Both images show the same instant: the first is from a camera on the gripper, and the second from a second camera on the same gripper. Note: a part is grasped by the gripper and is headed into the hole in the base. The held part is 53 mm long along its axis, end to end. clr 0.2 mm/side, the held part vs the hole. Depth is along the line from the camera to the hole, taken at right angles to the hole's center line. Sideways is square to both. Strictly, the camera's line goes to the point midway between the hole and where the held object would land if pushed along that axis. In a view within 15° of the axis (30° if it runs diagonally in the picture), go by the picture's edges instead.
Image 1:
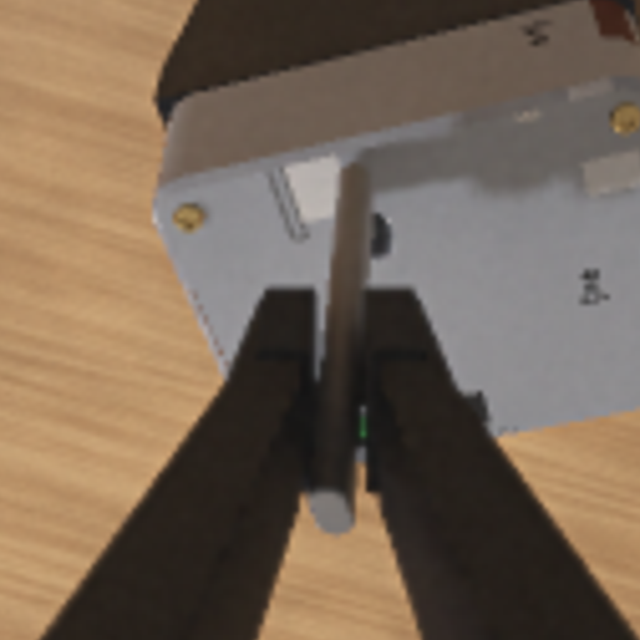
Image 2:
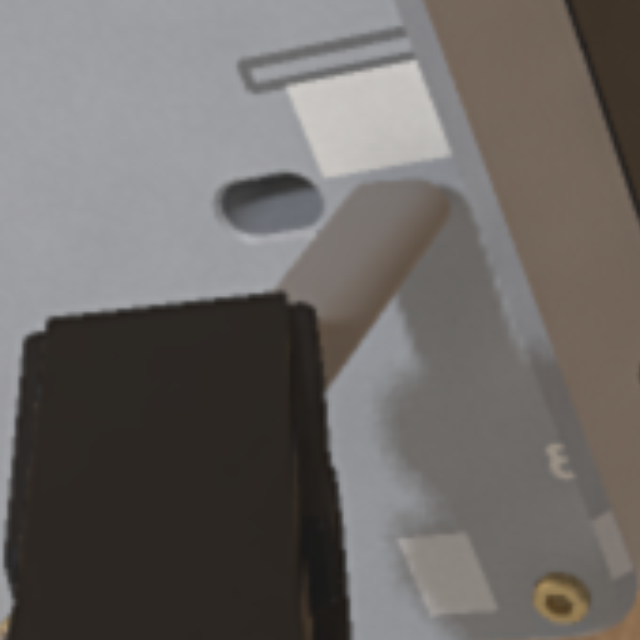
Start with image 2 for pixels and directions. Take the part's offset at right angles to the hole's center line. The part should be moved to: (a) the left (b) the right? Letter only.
a
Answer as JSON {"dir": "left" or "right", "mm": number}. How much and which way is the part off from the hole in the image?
{"dir": "right", "mm": 7.5}
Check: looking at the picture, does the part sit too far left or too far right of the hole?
Too far right
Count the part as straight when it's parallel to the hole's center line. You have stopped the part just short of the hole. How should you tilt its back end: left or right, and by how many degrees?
Right, 6°
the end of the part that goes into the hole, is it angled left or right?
right
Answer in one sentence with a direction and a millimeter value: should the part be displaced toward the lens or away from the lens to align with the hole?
It should be displaced 7.2 mm away from the lens.
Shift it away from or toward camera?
Away
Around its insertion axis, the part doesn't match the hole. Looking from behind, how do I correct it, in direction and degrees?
Counter-clockwise by 4°
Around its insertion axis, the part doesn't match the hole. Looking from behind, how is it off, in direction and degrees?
Clockwise by 4°
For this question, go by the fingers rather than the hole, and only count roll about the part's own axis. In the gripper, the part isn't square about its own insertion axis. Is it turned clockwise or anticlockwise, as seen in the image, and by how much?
anticlockwise, 12°
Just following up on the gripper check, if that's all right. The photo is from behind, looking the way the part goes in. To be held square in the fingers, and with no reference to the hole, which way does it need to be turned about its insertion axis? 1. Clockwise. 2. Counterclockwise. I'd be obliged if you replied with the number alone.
1
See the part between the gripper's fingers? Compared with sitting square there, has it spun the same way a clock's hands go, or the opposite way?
It has spun the opposite way to a clock's hands, by 12°.
